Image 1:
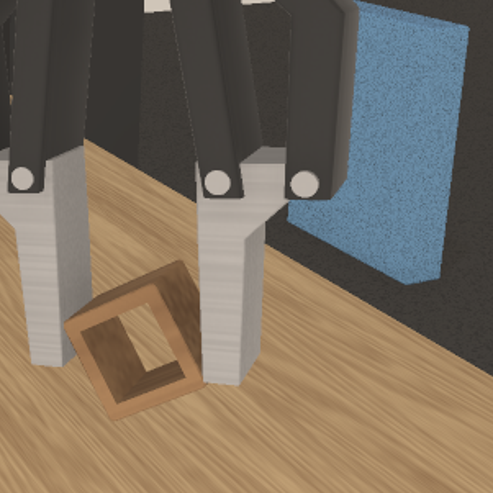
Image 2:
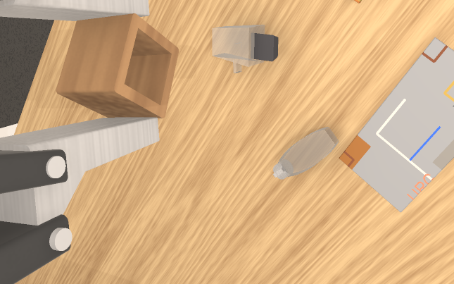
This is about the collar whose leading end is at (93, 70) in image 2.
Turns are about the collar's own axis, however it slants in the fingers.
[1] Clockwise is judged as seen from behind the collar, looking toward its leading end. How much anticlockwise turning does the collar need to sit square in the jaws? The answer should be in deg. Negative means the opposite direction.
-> 26.3

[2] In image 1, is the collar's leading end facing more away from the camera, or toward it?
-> Toward
